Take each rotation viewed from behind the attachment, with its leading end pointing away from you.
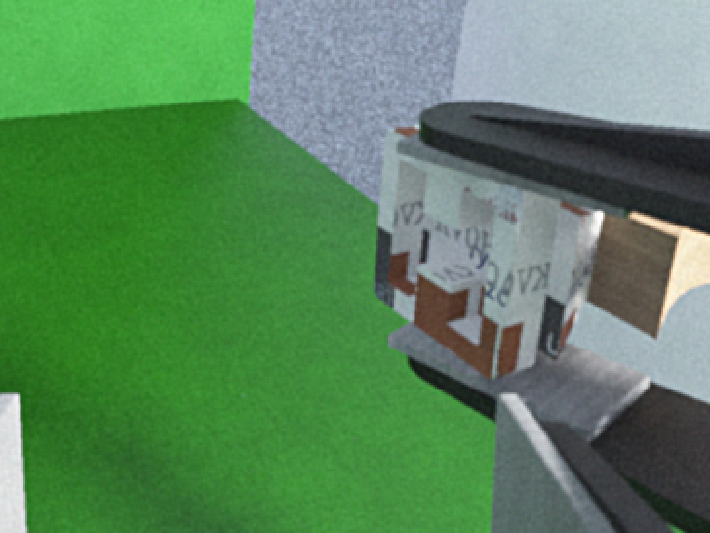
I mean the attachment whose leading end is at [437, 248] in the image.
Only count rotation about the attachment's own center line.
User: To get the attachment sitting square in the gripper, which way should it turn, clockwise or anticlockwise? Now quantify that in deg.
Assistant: 0 deg
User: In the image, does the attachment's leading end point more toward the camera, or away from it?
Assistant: Toward
